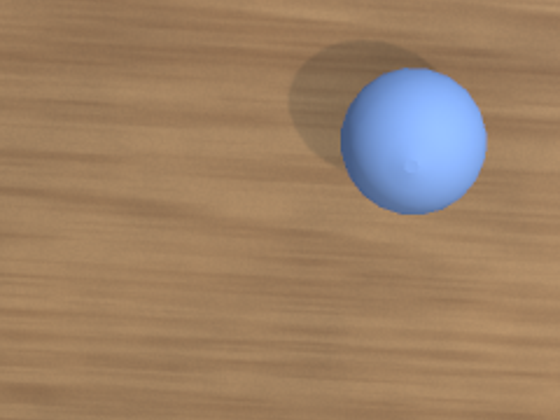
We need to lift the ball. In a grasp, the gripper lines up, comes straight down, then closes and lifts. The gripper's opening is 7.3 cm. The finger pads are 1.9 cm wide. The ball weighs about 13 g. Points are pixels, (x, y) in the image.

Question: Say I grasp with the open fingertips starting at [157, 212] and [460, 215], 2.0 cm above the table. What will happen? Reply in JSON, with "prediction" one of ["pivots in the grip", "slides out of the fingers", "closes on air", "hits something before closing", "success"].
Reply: {"prediction": "hits something before closing"}
